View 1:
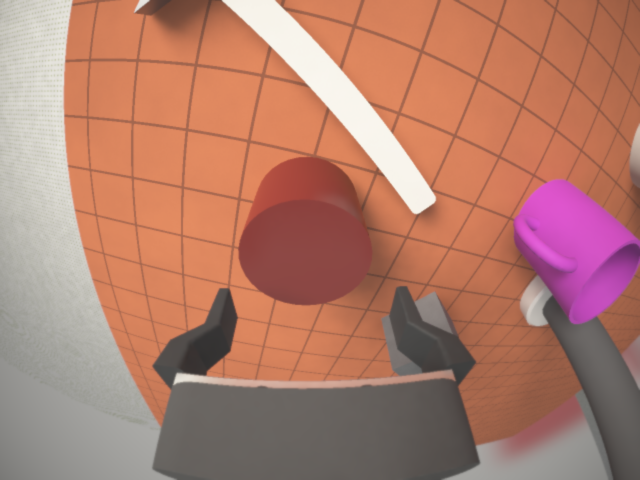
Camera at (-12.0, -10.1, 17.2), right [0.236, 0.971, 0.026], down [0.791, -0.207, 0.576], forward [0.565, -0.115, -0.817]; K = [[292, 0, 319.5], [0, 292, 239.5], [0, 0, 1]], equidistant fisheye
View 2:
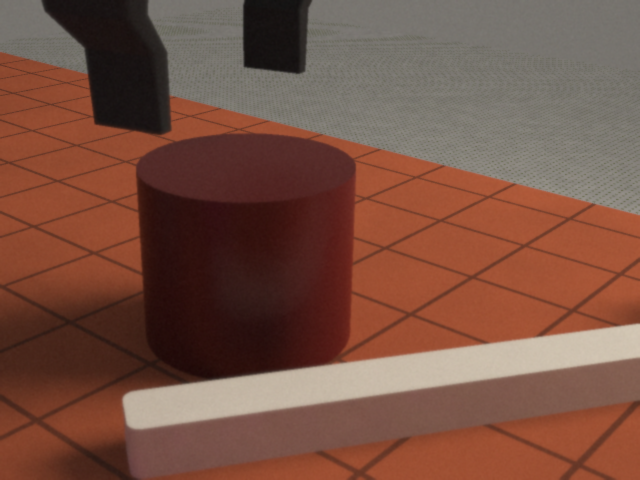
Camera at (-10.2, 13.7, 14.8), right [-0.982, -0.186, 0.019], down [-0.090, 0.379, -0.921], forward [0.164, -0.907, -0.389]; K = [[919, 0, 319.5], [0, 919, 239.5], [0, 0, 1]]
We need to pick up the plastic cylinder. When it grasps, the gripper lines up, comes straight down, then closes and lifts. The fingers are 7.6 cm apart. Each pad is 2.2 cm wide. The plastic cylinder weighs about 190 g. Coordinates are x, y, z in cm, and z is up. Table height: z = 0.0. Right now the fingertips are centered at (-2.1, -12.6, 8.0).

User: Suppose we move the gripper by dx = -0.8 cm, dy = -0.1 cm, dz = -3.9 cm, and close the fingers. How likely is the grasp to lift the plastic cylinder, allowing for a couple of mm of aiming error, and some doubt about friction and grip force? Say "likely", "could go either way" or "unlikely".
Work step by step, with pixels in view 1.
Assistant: Open fingertips: (240, 243) and (375, 242)
Their height above the table: 4.1 cm
Way in: clear.
The fingers overlap it by 1.7 cm from their tips.
Width at the pads: 6.7 cm
Once gripped, the pads press on it head-on.
Weight: about 190 g
Center of mass: (305, 228), 0.2 cm horizontally from the middle of where it's gripped
The pads can hold that.
Answer: likely

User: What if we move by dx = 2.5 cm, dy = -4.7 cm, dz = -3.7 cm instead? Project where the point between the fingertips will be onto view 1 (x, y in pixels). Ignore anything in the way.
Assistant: (253, 299)

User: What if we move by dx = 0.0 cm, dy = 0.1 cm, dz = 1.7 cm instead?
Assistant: (316, 333)
